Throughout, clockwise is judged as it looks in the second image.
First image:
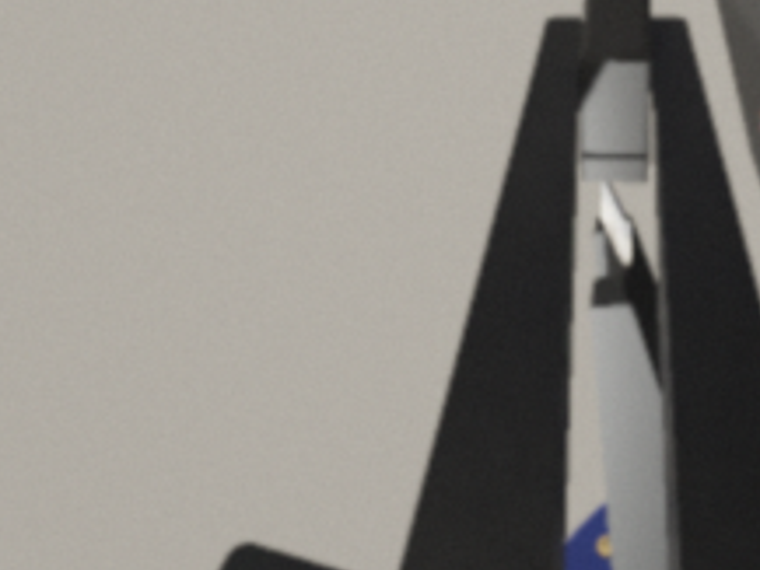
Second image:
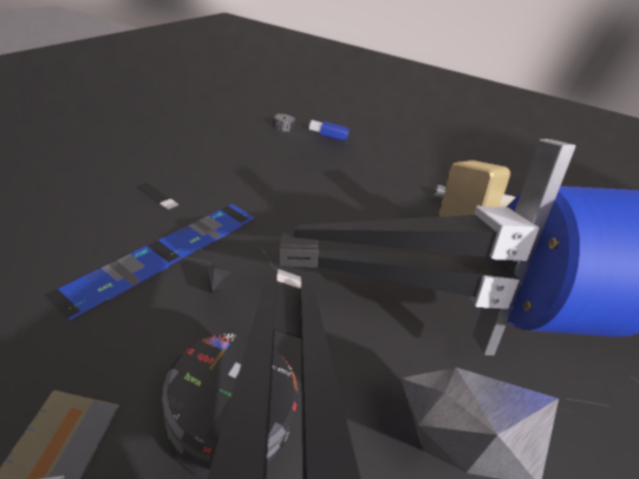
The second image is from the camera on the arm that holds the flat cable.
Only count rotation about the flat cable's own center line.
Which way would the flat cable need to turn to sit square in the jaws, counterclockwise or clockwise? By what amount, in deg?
21 degrees counterclockwise
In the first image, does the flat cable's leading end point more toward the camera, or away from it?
toward
